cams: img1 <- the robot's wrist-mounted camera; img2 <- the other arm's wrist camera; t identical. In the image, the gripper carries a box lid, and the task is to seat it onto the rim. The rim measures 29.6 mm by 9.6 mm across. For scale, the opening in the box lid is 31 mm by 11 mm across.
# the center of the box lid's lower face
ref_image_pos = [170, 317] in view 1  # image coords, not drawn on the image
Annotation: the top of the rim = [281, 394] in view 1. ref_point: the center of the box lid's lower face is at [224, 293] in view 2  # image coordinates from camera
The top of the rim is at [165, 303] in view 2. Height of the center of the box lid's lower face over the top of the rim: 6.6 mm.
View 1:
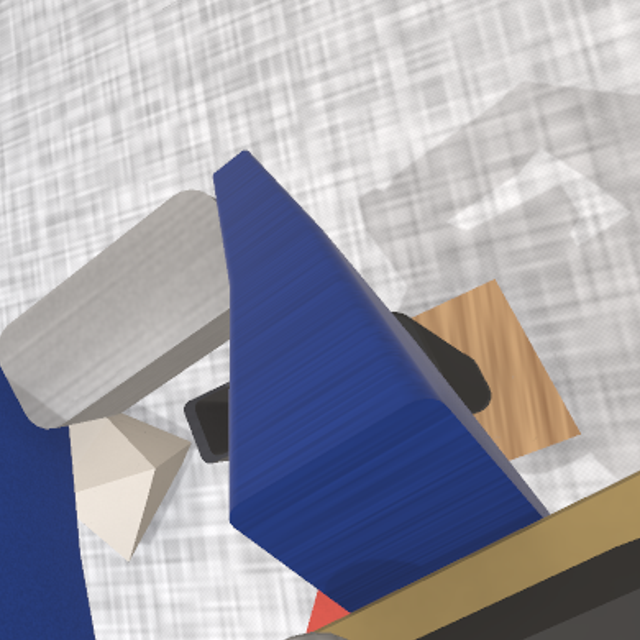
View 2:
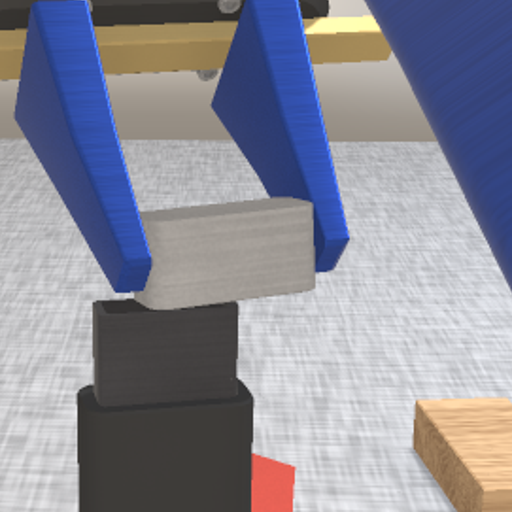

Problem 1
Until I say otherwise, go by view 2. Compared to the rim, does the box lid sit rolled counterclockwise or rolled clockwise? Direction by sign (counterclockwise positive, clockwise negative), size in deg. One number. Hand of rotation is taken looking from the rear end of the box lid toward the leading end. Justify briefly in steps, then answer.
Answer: Across its leading end, its midline runs from [140, 304] to [305, 283]
Matched to the rim, that would run from [137, 302] to [310, 285]
So it's rolled about 8° counterclockwise
Answer: 8
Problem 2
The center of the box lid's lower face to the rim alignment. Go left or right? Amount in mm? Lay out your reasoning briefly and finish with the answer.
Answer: Leading end at [224, 293], rim at [165, 303]
Gap along the axis ≈ 6.6 mm
Pushed straight on, it lands at [224, 325]
Its miss has a component of 59.4 px right
Scale that way ≈ 4.96 px/mm
Offset = 59.4 / 4.96 = 12.0 mm
Answer: 12.0 mm left
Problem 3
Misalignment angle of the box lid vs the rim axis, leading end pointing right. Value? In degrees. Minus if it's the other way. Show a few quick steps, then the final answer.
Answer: Leading end at [224, 293]
10 mm back along its center line: [222, 243]
If it were straight, that would be at [225, 244]
The difference has a component of 3.2 px left
At about 5.19 px/mm, that's 3.2 / 5.19 = 0.6 mm
Its rear end leans asin(0.6 / 10) = 3° that way, so its leading end points right
Answer: 3
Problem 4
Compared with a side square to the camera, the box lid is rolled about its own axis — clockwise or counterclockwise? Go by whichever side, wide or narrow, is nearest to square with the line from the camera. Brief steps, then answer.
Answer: Across its leading end, its midline runs from [140, 304] to [305, 283]
Square to the camera, that would run from [136, 297] to [314, 289]
So it's rolled about 22° counterclockwise
Answer: counterclockwise
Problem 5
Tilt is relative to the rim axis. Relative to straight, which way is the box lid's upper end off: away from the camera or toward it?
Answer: Its upper end is off away from the camera.
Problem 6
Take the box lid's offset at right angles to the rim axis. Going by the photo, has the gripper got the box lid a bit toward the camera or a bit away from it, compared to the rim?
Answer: A bit toward the camera, 12.7 mm.
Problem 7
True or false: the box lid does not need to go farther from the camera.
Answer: False
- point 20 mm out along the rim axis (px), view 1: [224, 390]
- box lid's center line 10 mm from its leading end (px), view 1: [139, 315]
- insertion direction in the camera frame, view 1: [0.47, 0.12, 0.88]
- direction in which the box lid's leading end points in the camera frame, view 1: [0.40, 0.04, 0.92]
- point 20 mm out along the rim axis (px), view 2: [165, 210]
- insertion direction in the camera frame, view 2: [0.01, 0.97, 0.26]
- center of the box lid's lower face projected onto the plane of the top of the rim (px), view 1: [190, 322]
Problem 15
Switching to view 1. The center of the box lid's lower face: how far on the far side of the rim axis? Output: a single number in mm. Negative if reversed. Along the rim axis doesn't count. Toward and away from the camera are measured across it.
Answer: 15.6
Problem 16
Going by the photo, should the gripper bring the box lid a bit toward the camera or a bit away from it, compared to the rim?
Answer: A bit toward the camera, 15.6 mm.
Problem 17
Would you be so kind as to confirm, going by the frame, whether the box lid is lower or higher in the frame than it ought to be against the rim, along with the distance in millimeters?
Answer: Higher, 7.9 mm
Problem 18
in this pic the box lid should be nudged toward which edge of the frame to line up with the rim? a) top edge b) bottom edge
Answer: b
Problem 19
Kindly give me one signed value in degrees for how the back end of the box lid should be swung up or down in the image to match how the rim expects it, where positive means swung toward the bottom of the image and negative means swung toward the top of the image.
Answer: -4°
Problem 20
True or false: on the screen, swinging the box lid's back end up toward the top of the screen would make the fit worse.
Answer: False
